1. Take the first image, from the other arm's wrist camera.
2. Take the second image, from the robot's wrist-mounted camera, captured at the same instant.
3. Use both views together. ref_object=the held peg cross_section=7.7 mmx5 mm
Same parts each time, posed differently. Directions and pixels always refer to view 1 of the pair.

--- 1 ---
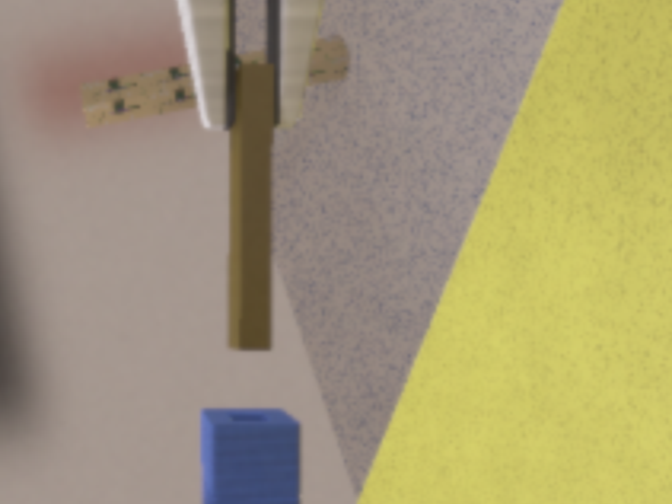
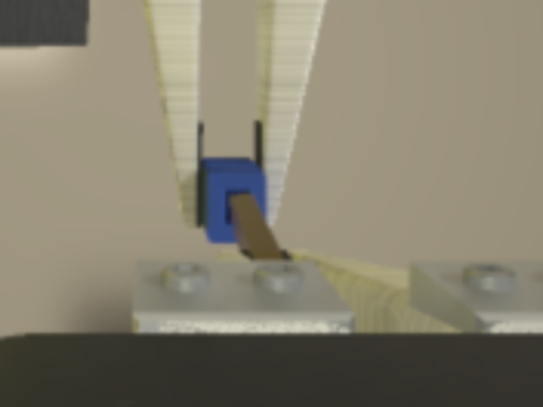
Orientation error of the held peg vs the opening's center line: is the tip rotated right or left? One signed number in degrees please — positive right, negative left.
-0.5
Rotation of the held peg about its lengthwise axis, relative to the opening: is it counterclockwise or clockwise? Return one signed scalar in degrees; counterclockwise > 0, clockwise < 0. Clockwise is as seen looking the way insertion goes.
5.9
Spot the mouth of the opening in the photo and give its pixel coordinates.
x=248, y=416

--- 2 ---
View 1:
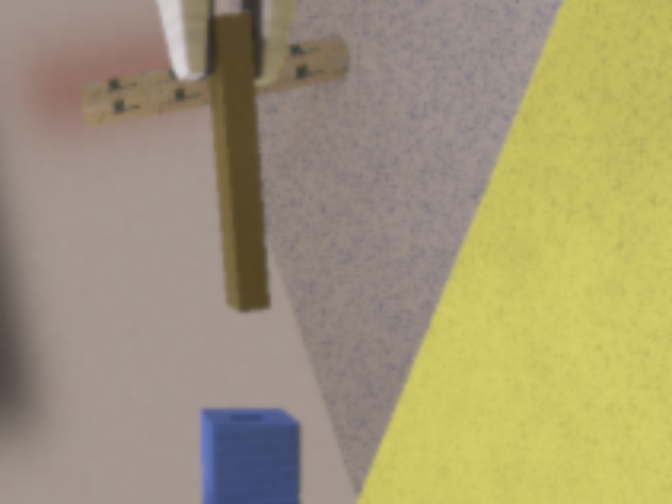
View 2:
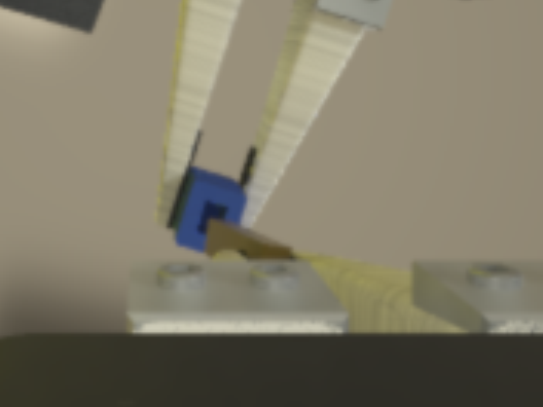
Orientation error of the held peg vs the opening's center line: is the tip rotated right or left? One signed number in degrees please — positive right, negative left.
4.1
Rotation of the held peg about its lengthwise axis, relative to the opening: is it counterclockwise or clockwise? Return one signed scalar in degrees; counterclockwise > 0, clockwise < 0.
7.6
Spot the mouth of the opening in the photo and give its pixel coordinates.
x=248, y=416

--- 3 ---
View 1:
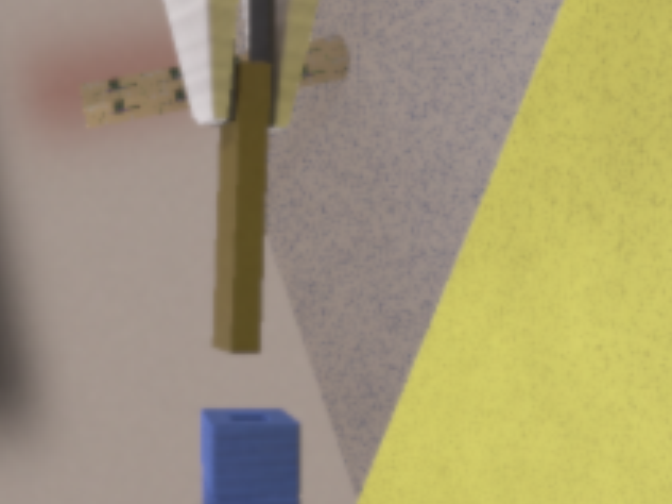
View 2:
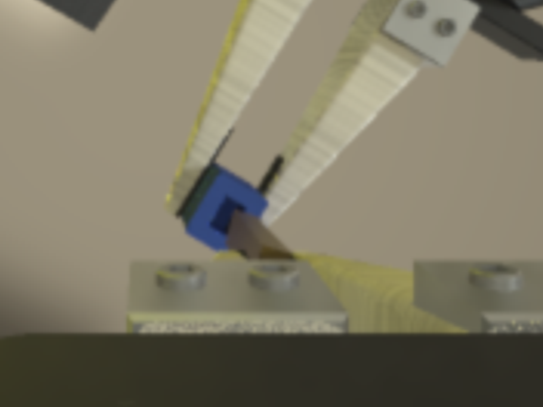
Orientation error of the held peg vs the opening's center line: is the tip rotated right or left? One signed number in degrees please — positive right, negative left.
-2.1
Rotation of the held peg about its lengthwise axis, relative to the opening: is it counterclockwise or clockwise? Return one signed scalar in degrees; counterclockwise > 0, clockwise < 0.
15.2
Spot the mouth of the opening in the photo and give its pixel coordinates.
x=248, y=416

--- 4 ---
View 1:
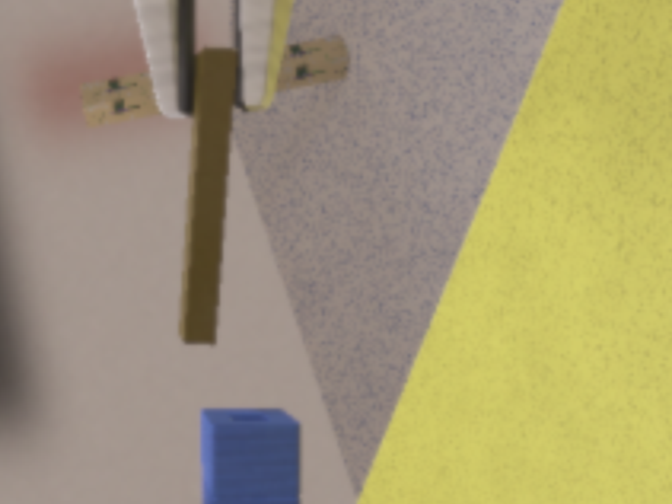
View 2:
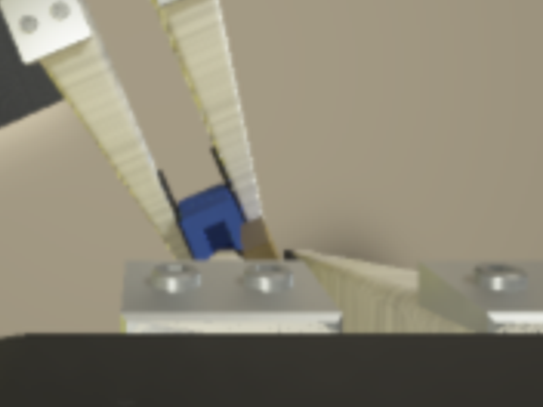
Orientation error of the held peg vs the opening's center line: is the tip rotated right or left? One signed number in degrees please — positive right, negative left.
-4.3
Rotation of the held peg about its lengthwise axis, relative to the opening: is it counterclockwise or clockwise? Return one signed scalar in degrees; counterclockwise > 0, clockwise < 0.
2.3
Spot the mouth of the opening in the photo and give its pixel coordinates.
x=248, y=416

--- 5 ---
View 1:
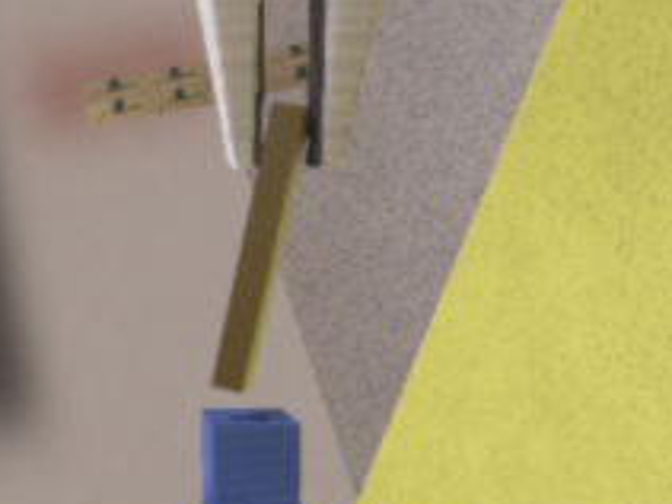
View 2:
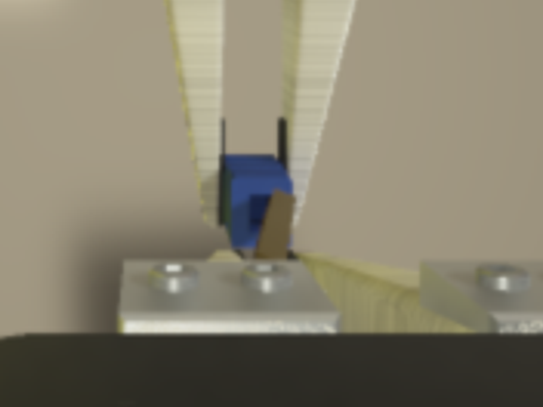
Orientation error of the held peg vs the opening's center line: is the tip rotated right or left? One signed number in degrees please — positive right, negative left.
-12.5
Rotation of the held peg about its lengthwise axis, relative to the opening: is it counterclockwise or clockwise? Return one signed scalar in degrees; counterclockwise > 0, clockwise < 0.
-18.2
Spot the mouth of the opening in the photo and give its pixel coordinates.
x=248, y=416

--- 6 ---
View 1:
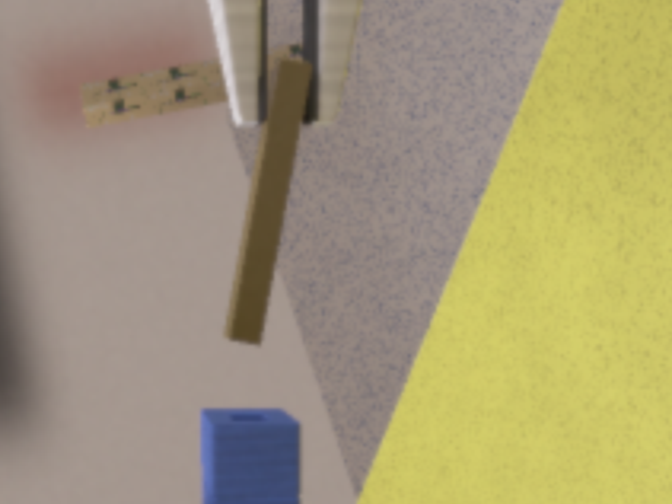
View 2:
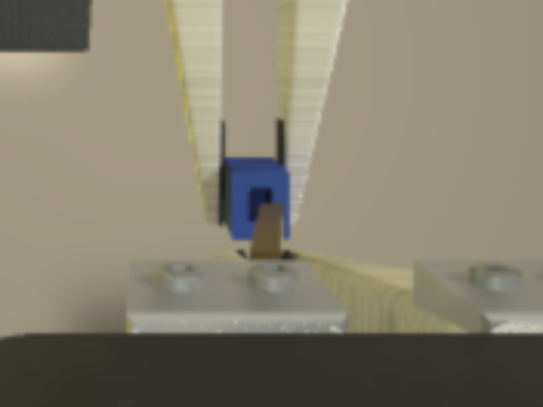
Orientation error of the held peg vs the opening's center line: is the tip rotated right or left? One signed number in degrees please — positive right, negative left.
-10.3
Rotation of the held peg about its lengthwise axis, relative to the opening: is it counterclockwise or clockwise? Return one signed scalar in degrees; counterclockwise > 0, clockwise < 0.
0.0
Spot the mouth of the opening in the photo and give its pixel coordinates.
x=248, y=416
